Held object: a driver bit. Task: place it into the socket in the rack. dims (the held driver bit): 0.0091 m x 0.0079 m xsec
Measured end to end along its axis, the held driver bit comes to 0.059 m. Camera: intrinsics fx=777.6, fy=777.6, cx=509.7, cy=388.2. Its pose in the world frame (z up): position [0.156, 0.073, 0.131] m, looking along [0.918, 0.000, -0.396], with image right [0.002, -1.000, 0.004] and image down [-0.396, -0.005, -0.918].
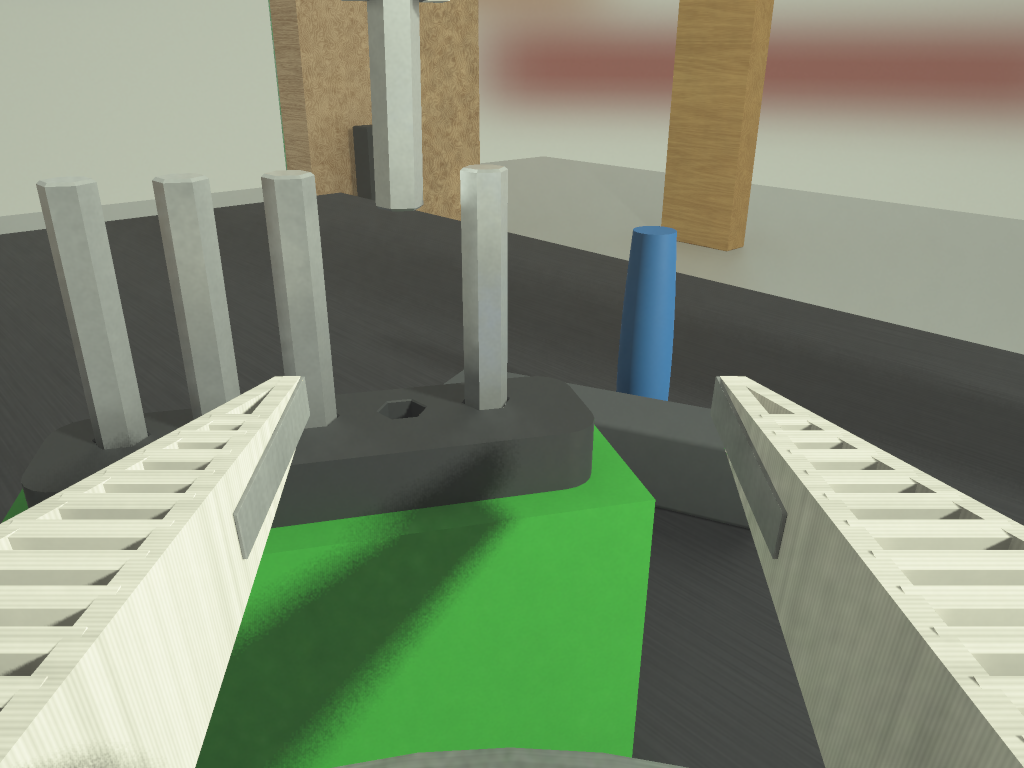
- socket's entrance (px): (402, 408)
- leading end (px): (399, 208)
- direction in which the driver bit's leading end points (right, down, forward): [-0.02, 0.92, 0.39]
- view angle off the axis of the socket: 65.4 degrees
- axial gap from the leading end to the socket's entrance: 39.6 mm
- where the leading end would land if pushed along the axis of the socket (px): (409, 396)

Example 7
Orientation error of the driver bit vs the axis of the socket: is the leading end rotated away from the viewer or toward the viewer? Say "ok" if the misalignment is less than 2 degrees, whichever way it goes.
ok

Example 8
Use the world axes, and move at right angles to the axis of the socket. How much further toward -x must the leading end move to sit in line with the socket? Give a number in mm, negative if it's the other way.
6.3

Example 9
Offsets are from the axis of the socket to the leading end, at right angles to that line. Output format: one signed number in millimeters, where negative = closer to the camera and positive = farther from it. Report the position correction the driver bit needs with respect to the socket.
-6.1

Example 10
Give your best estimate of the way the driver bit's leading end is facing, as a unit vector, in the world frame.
[-0.01, 0.02, -1.00]

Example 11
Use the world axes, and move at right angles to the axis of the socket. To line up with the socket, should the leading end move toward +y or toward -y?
+y

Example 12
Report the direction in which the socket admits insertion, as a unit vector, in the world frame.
[0.00, 0.00, -1.00]

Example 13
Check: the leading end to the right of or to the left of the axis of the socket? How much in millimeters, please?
1.7 mm right

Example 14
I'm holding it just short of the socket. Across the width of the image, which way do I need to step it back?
To the left.
